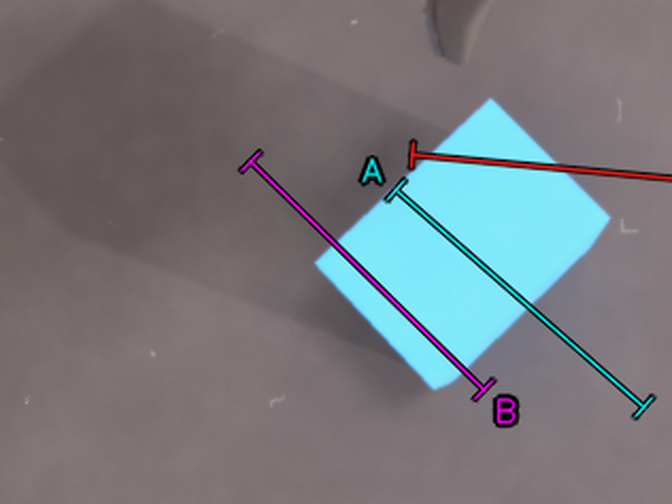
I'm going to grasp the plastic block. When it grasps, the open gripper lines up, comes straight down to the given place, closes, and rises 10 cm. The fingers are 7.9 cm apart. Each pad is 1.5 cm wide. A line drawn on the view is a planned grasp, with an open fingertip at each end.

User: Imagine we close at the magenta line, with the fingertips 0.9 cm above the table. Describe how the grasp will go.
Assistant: It's held firmly, and lifts cleanly.
